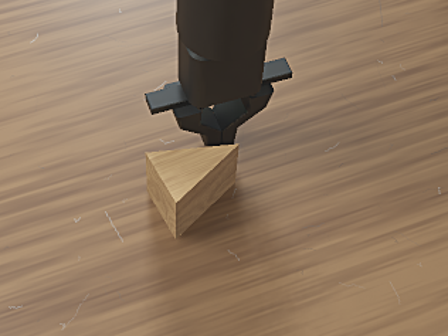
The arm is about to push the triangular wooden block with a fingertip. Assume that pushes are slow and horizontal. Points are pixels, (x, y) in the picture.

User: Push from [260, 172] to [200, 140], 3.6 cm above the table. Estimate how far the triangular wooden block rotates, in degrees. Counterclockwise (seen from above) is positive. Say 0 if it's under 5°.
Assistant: 58

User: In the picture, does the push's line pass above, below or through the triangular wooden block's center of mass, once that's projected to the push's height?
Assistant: Above it

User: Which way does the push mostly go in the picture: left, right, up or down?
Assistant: left
